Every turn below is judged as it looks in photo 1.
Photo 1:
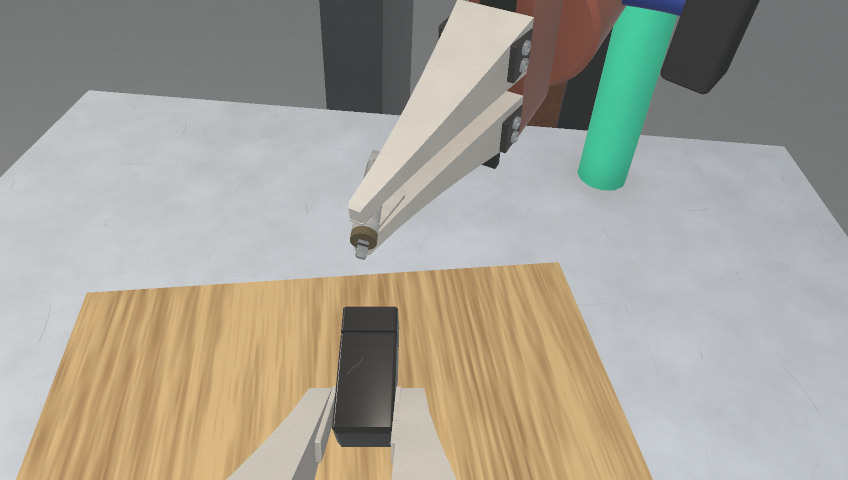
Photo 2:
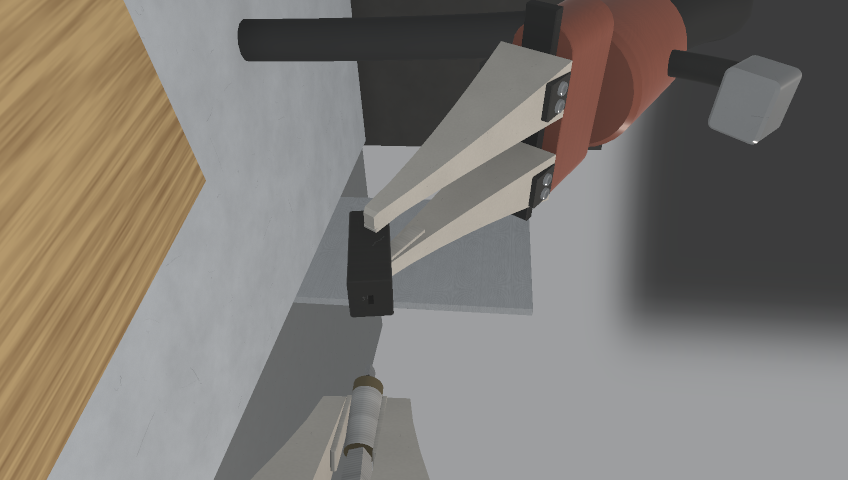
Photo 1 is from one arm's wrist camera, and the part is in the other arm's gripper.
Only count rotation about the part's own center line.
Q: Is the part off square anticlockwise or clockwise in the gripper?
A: clockwise
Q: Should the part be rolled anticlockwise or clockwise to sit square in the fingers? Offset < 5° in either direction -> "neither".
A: anticlockwise
